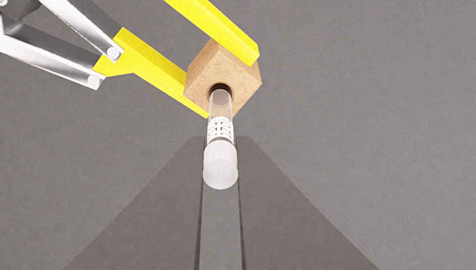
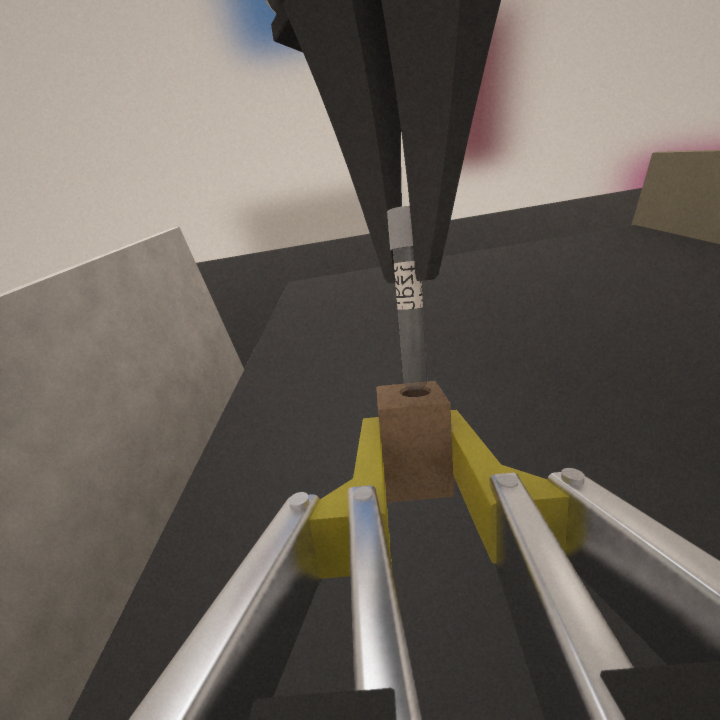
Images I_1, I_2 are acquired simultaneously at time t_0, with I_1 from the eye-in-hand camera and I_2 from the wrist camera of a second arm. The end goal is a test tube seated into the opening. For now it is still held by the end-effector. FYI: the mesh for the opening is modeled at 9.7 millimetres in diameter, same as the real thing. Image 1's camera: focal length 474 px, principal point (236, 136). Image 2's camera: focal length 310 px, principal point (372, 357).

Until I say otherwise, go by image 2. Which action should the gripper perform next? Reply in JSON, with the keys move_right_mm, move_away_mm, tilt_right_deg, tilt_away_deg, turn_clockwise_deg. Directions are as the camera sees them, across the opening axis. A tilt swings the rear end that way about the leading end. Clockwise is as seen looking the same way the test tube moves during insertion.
{"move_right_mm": -0.3, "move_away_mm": -0.3, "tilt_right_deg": 0, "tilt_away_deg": 0, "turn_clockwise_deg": 0}
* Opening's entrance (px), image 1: (220, 95)
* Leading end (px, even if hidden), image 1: (220, 96)
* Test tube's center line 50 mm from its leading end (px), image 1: (220, 157)
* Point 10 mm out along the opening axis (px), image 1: (220, 104)
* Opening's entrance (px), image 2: (415, 391)
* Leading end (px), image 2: (416, 390)
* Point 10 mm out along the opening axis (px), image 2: (413, 364)
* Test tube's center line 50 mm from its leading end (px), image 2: (405, 243)
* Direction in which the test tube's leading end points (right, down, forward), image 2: [0.10, 0.97, 0.24]
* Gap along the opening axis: 0.2 mm
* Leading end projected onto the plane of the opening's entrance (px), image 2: (416, 390)
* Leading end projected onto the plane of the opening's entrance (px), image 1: (220, 95)
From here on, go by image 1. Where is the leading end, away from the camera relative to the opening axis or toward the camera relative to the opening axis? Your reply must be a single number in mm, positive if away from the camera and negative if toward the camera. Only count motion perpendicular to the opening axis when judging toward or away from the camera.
0.4
